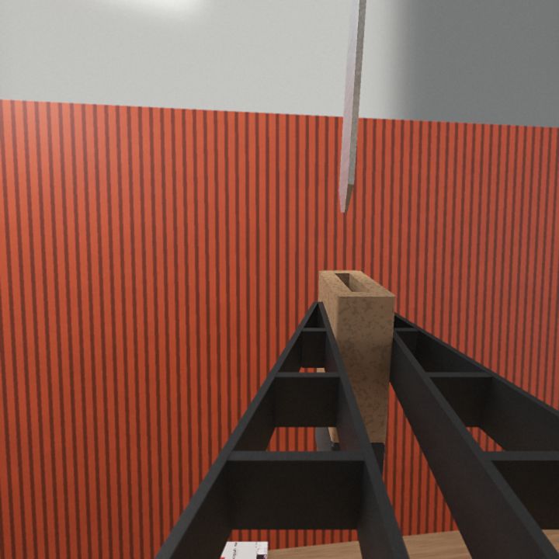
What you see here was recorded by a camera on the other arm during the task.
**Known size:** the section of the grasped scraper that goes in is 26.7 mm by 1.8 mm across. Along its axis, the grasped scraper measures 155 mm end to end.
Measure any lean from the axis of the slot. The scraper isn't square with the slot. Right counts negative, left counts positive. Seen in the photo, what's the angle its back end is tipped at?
-2°
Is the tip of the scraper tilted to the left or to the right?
The tip is tilted to the left.
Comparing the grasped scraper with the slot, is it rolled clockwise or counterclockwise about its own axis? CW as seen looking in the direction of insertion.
clockwise
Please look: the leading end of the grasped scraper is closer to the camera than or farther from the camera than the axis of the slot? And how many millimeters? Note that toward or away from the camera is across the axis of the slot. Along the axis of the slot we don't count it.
farther, 7.8 mm
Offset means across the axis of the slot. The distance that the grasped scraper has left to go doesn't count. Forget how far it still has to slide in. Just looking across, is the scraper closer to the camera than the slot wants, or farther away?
farther away
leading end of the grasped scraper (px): (344, 212)
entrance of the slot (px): (350, 281)
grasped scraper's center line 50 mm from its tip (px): (354, 47)
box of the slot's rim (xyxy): [334, 273, 371, 292]
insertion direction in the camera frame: [0.00, 0.98, 0.19]
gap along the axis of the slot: 22.1 mm
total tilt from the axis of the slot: 2 deg
